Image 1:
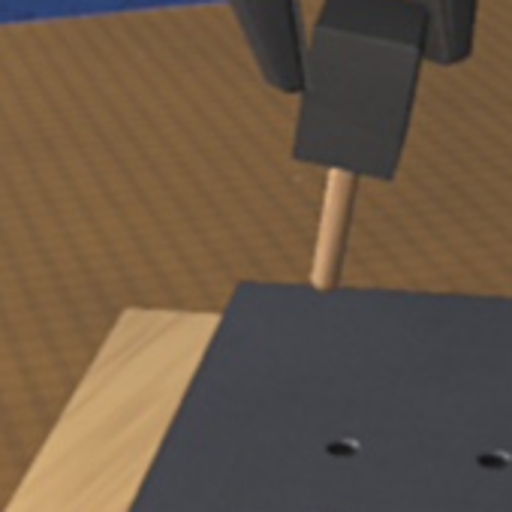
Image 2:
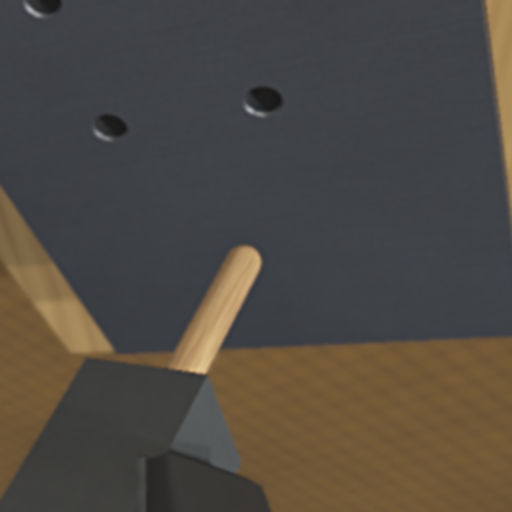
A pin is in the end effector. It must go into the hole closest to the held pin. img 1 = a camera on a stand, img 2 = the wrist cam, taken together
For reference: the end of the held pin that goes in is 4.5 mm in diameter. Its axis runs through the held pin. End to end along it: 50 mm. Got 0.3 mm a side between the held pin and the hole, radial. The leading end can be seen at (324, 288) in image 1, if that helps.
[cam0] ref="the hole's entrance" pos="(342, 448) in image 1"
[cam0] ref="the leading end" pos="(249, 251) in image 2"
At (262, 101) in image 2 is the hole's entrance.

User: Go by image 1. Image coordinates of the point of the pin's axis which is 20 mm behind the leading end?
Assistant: (343, 183)
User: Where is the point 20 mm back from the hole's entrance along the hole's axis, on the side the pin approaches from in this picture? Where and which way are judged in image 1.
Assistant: (341, 337)
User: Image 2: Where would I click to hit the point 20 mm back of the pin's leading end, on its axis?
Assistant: (188, 364)
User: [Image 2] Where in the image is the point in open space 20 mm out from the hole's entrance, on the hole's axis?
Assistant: (243, 207)
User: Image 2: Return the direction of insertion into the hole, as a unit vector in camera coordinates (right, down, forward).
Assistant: [0.24, -0.85, 0.46]
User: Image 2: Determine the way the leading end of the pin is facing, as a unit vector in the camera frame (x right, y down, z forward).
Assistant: [0.46, -0.74, 0.48]
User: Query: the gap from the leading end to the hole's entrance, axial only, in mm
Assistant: 29
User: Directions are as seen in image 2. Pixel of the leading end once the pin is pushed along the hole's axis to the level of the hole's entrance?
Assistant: (277, 91)
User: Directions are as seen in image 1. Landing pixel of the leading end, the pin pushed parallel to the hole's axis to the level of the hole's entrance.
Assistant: (325, 451)
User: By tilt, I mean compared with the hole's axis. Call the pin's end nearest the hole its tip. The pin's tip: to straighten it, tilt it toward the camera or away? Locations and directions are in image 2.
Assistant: Toward, by 5°.
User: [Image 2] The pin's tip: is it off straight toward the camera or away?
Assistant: Away, by 5°.
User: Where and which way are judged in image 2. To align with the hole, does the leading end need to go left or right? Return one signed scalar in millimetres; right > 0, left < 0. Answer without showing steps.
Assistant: -2
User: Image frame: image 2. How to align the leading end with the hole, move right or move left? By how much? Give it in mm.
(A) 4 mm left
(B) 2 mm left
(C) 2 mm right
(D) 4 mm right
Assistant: B
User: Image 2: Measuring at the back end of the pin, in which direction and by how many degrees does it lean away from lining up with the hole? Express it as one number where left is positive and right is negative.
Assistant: +14°
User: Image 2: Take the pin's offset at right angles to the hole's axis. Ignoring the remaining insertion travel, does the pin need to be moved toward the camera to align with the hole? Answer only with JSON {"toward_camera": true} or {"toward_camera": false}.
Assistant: {"toward_camera": false}
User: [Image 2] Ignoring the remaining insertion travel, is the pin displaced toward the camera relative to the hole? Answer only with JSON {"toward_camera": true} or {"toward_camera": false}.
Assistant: {"toward_camera": true}
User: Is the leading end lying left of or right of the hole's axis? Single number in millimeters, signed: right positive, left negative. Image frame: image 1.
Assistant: -3
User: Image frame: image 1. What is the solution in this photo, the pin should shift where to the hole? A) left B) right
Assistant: B
